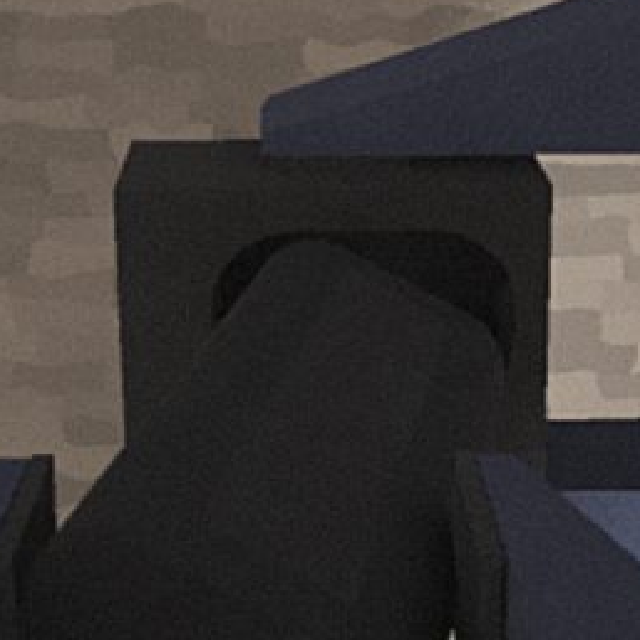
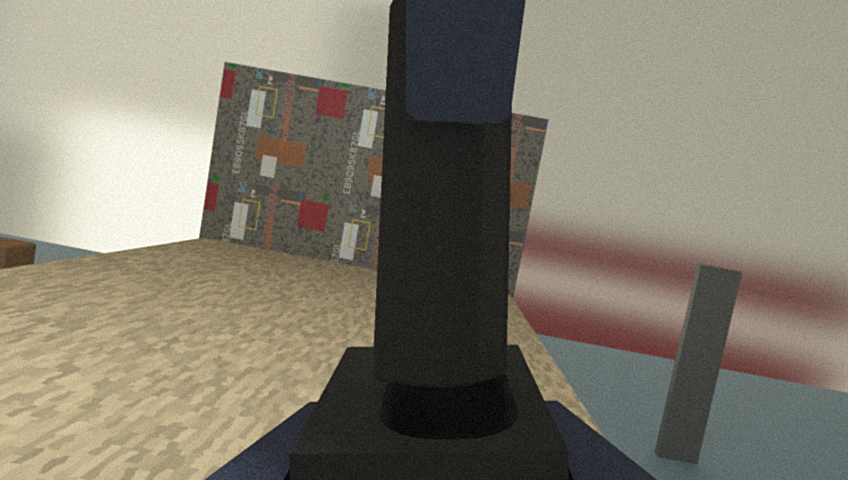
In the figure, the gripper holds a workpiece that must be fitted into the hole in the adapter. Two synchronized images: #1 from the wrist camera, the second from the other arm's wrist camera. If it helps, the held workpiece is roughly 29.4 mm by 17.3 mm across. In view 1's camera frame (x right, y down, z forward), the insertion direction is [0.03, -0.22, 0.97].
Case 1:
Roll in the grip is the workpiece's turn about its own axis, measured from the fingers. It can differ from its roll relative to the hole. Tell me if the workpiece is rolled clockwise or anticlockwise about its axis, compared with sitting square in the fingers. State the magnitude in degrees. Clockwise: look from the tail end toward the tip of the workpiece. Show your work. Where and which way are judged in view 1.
Across its tip, its midline runs from [260, 283] to [487, 404]
Square in the fingers, that would run from [250, 333] to [500, 353]
So it's rolled about 25° clockwise
Final answer: Clockwise, 25°
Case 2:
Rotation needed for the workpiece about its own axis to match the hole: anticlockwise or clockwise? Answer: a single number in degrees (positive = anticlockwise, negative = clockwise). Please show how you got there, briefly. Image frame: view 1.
Across its tip, its midline runs from [260, 283] to [487, 404]
Matched to the hole, that would run from [250, 332] to [500, 354]
So it's rolled about 25° clockwise
Final answer: +25
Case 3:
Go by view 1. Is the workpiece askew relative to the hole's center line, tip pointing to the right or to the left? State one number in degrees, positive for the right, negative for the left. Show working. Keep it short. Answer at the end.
Tip at [372, 343]
50 mm back along its center line: [259, 584]
If it were straight, that would be at [411, 626]
The difference has a component of 144.9 px to the left
At about 13.02 px/mm, that's 144.9 / 13.02 = 11.1 mm
Its tail end leans asin(11.1 / 50) = 13° that way, so its tip points to the right
Final answer: +13
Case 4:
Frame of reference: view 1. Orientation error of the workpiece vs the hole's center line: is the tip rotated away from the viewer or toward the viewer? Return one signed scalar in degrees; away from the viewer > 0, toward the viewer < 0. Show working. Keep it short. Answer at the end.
Tip at [372, 343]
50 mm back along its center line: [259, 584]
If it were straight, that would be at [411, 626]
The difference has a component of 46.3 px toward the viewer
At about 11.54 px/mm, that's 46.3 / 11.54 = 4.0 mm
Its tail end leans asin(4.0 / 50) = 5° that way, so its tip points away from the viewer
Final answer: +5
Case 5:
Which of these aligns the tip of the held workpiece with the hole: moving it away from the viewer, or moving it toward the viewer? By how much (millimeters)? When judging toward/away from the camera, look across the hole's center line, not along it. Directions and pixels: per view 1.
Toward, 0.8 mm
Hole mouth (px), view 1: [363, 324]
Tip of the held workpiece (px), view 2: [443, 375]
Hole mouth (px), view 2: [447, 393]
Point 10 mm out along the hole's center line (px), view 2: [446, 338]
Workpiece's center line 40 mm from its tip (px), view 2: [450, 153]
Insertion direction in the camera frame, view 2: [0.02, 0.99, 0.12]
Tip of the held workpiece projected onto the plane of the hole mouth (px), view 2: [443, 395]
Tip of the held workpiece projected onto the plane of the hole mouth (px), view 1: [370, 329]
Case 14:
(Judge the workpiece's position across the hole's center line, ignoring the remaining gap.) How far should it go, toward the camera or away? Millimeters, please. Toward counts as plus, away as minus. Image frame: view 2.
-0.9 mm
